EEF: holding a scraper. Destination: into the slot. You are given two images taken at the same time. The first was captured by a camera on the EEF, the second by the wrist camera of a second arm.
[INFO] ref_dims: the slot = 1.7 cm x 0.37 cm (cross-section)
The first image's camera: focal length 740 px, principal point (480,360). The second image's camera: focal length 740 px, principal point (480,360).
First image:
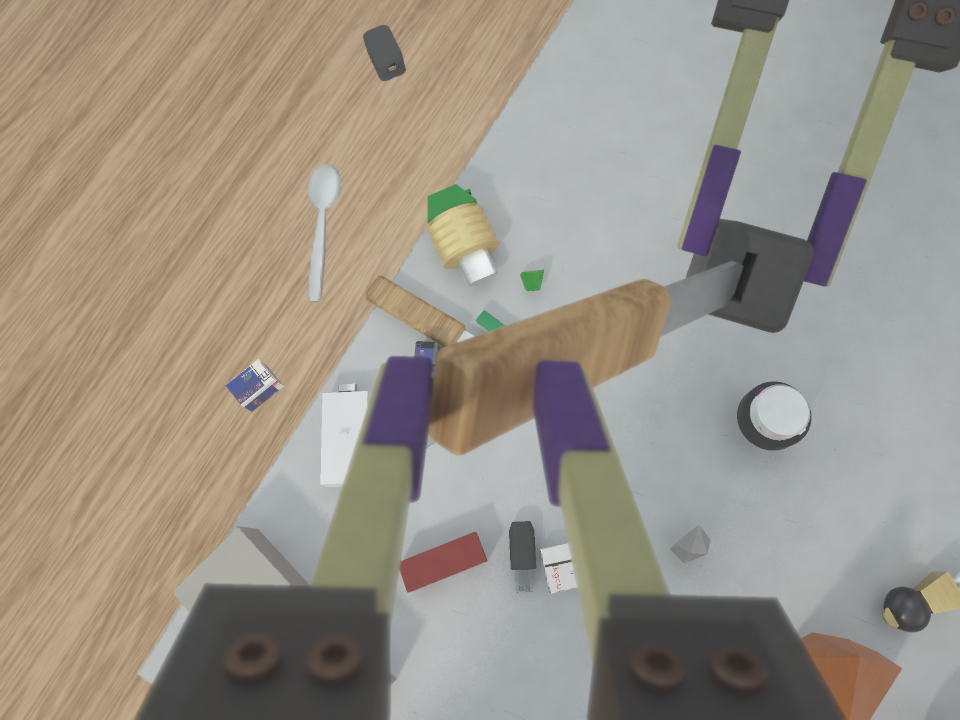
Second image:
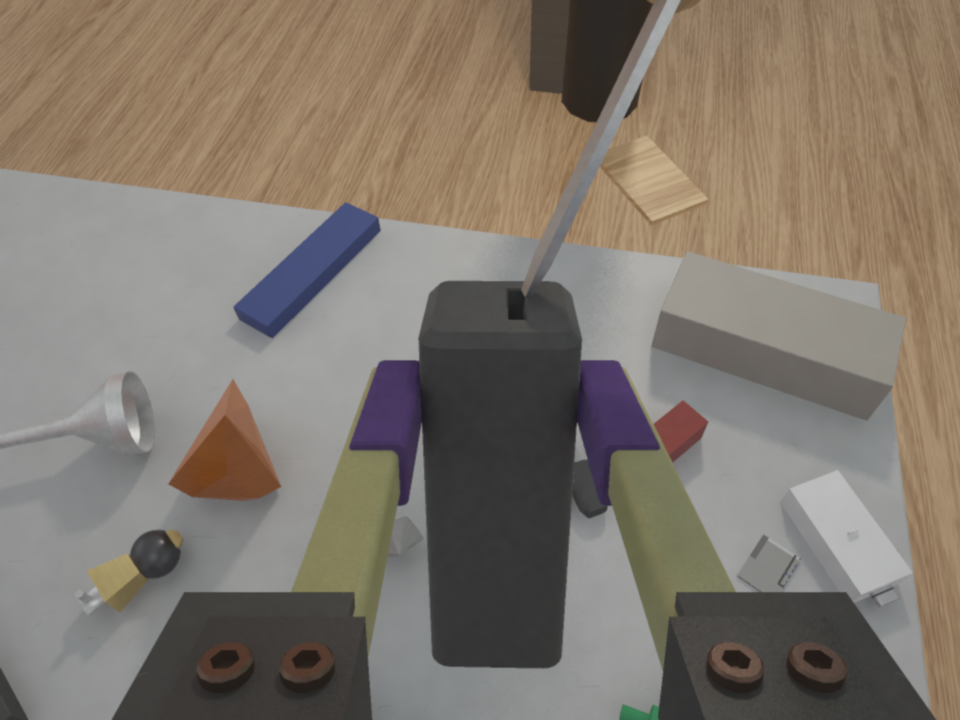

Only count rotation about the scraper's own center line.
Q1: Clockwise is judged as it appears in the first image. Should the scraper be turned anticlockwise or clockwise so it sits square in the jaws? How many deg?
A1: 9 deg anticlockwise
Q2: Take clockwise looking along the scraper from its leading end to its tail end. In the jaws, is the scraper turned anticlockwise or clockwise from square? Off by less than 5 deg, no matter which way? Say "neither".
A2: Anticlockwise
